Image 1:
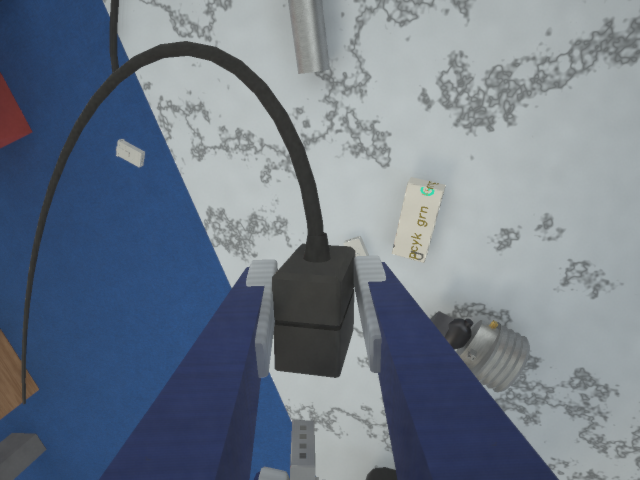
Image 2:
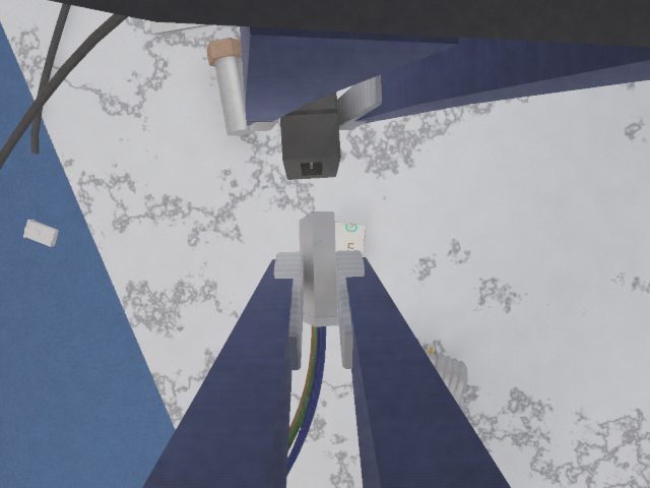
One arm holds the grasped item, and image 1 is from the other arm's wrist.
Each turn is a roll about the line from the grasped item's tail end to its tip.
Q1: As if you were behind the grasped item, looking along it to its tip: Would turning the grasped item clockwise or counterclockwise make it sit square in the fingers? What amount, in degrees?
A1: Counterclockwise, 15°
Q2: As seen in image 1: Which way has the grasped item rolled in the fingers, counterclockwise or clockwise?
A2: Counterclockwise
